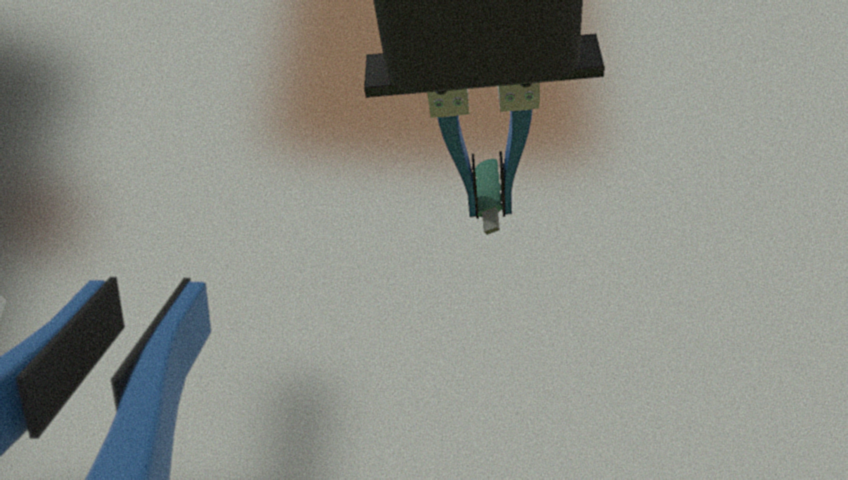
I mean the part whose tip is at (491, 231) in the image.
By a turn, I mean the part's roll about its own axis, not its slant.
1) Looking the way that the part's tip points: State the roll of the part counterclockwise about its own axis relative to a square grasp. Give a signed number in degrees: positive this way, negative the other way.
-25
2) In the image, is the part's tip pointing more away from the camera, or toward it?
Toward
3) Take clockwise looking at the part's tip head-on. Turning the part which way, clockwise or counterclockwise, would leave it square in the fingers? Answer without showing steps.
Clockwise
